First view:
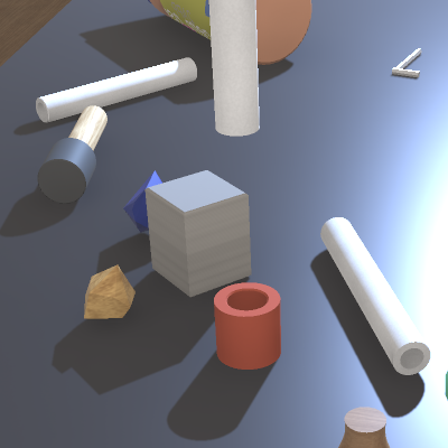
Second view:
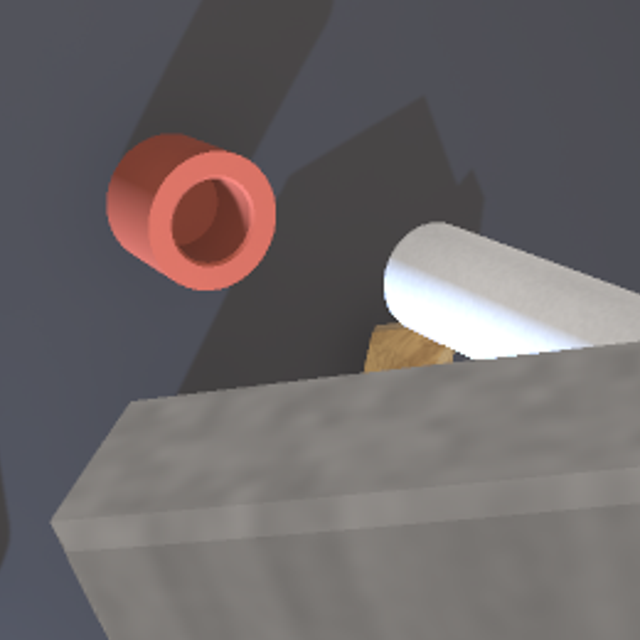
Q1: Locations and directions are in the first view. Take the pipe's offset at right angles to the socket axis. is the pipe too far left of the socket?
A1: yes
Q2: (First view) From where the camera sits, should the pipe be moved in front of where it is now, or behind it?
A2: behind
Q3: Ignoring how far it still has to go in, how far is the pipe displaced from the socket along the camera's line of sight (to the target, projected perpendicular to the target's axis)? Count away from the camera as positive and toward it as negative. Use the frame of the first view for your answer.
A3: -6 mm
